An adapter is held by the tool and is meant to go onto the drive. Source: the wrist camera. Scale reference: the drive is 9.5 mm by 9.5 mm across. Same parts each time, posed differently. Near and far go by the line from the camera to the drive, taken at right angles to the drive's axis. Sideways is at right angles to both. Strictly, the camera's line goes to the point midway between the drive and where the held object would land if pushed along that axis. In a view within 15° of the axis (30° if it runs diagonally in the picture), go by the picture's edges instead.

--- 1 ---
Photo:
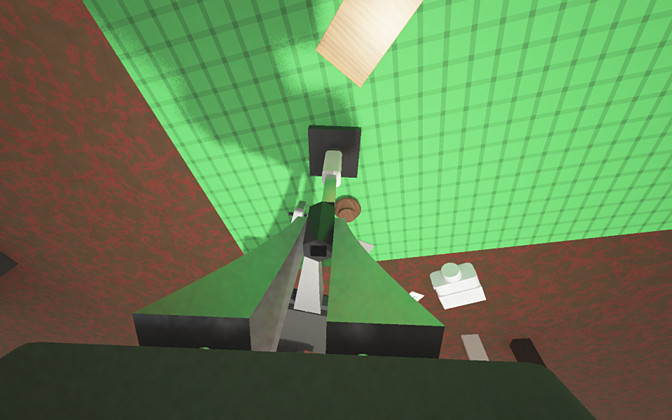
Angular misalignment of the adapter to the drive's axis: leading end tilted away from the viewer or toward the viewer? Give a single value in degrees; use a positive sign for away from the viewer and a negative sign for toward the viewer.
-3
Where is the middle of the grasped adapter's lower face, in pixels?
(322, 212)

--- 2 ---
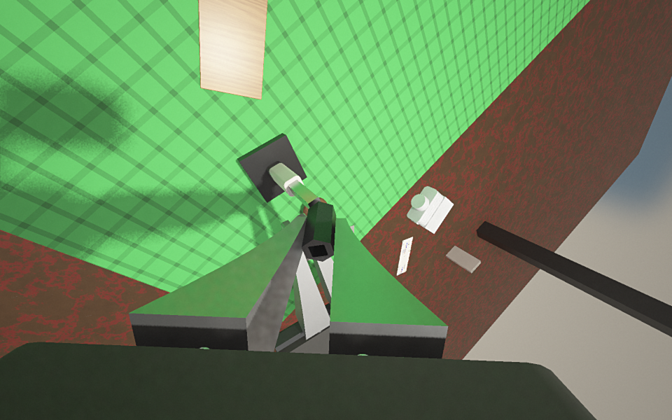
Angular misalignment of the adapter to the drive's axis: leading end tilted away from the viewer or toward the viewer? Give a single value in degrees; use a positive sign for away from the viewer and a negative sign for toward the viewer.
12
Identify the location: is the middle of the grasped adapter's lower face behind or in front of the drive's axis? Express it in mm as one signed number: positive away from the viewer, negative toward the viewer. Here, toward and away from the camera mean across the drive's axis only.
1.5
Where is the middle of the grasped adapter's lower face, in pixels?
(322, 212)

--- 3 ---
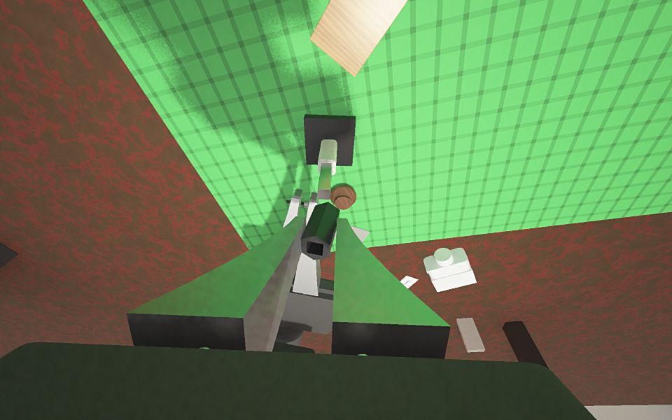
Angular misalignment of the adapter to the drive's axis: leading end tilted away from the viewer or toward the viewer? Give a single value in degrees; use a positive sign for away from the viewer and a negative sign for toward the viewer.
3
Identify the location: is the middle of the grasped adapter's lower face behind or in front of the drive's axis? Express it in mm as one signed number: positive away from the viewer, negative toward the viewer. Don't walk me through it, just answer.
1.8
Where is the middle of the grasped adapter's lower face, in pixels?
(327, 213)

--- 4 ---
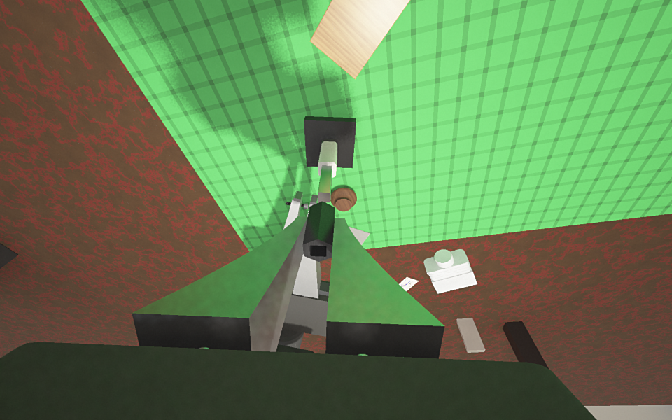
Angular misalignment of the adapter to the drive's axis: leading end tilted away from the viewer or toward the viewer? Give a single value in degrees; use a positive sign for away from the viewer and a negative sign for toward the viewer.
0
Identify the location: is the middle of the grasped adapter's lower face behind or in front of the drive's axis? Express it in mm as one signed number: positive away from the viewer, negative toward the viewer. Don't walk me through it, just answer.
0.0
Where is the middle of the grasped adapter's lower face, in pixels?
(322, 212)
